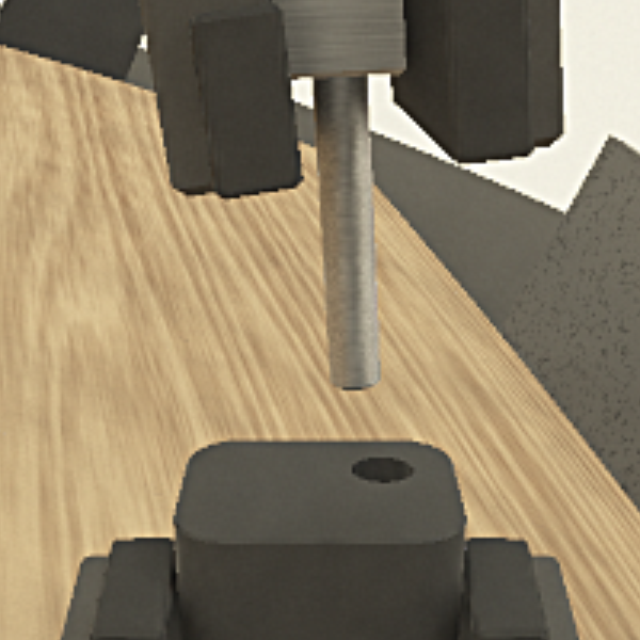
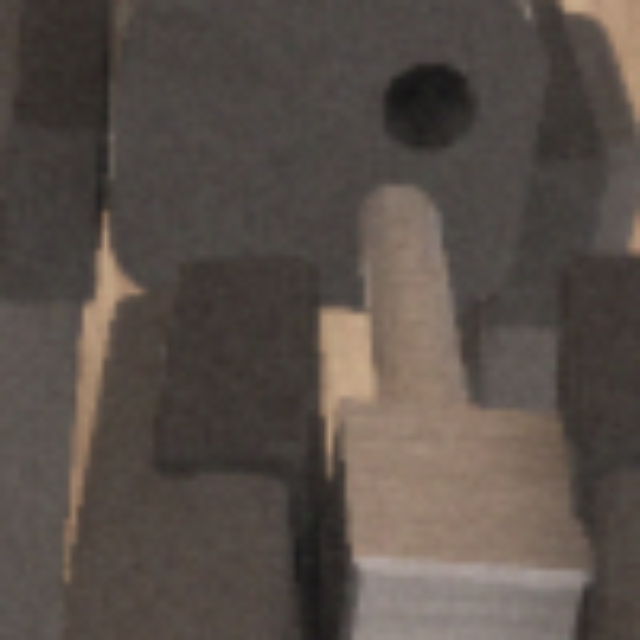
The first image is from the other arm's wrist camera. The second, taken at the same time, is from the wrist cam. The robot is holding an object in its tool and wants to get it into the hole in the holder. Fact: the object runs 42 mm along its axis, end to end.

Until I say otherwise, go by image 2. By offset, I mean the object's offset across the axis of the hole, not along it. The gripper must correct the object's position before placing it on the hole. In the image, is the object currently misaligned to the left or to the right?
To the left
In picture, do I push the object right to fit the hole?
Yes
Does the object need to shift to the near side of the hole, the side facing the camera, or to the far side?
near
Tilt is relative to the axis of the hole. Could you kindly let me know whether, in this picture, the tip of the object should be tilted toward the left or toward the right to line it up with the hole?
The tip should be tilted toward the left.
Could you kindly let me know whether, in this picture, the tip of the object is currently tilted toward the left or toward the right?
The tip is tilted toward the right.
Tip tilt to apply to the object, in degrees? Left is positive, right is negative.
+3°
